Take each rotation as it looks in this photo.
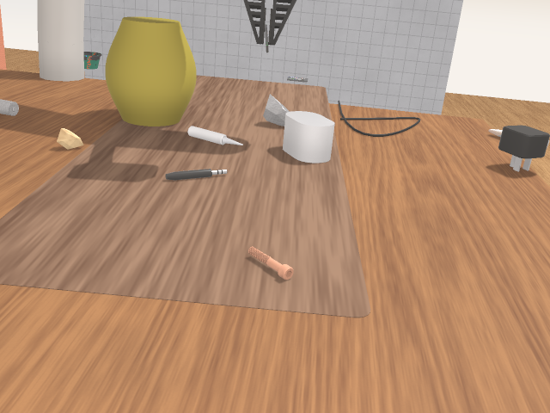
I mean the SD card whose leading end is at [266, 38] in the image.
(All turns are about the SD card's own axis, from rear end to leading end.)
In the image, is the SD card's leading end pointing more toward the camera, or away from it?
Toward
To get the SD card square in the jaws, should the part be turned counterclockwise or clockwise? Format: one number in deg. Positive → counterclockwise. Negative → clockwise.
-8.2
